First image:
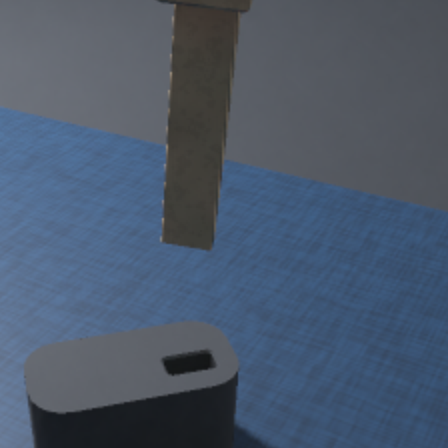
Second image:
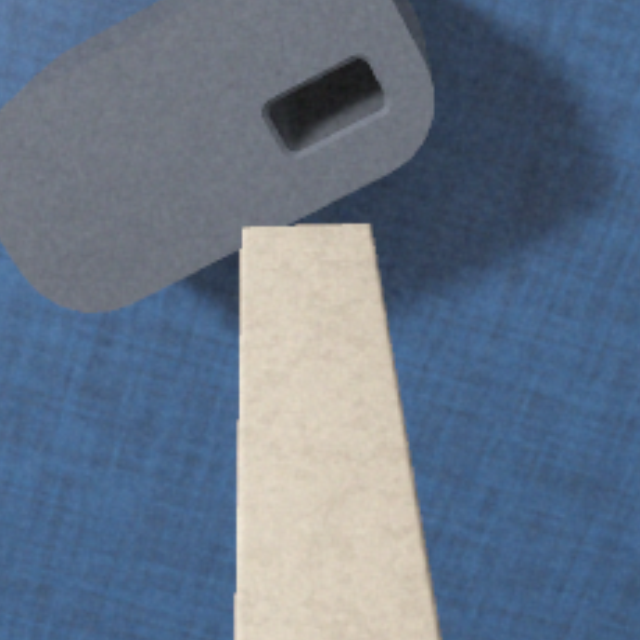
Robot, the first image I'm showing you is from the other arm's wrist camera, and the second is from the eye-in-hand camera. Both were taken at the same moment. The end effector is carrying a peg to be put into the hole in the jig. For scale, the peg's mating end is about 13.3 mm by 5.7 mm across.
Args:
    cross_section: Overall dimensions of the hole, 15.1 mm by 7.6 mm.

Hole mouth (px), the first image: (190, 362)
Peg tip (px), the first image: (188, 240)
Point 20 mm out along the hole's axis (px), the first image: (191, 307)
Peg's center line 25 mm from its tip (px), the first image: (195, 159)
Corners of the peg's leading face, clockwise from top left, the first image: (165, 229), (215, 237), (211, 251), (160, 242)
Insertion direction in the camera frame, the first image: [0.02, 0.81, 0.59]
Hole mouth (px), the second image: (327, 107)
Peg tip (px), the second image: (307, 250)
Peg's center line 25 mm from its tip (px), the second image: (317, 388)
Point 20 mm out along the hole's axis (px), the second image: (321, 148)
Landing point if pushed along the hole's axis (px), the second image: (322, 135)
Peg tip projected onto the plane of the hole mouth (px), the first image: (185, 370)
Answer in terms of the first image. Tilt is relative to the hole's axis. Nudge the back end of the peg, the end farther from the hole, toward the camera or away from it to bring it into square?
Away from it
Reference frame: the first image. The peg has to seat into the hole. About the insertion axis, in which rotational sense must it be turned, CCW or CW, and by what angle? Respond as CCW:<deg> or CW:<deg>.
CCW:27.9
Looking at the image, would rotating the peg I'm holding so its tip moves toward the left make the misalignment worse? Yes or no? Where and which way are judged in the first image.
Yes
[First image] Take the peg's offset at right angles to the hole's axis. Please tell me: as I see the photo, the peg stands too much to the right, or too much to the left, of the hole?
Too much to the left
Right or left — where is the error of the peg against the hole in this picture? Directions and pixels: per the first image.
Left
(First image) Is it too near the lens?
Yes
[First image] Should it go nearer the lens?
No
